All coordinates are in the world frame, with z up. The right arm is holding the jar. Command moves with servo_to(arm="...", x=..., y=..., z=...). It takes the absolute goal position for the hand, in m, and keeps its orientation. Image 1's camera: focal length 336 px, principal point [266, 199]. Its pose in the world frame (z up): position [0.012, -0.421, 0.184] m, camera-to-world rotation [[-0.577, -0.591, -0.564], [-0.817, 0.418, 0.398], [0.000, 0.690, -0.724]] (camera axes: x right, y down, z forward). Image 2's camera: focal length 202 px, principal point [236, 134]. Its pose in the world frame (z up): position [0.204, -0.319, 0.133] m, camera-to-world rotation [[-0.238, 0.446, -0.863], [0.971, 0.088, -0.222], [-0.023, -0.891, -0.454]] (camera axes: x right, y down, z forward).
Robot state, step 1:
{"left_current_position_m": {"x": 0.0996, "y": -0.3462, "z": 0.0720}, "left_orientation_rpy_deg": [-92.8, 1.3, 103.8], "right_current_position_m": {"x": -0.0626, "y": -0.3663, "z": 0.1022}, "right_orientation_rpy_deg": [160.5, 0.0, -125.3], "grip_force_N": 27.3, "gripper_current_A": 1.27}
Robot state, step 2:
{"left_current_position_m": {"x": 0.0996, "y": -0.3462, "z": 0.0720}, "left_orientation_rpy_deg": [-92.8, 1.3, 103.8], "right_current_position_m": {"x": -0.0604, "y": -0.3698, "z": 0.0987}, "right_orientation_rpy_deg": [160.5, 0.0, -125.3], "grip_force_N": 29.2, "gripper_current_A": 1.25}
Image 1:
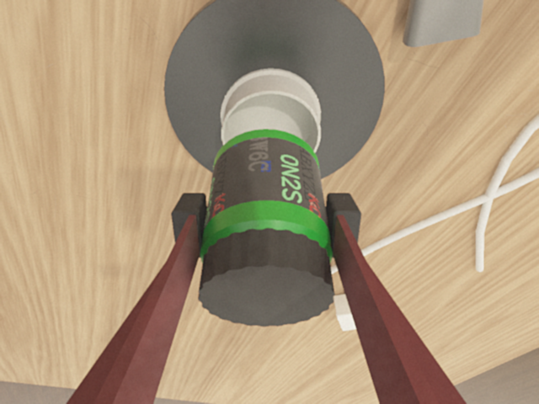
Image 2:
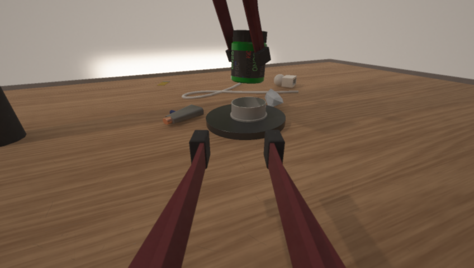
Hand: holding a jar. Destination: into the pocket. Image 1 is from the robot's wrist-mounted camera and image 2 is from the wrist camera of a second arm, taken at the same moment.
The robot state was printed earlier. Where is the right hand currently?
{"x": -0.0604, "y": -0.3698, "z": 0.0987}

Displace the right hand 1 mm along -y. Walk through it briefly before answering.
Now at {"x": -0.0604, "y": -0.3698, "z": 0.0987}
Move by {"x": 0.0000, "y": -0.0010, "z": 0.0000}
x: -0.0604 + 0.0000 = -0.0604
y: -0.3698 - 0.0010 = -0.3708
z: 0.0987 + 0.0000 = 0.0987
=> servo_to(arm="right", x=-0.0604, y=-0.3708, z=0.0987)
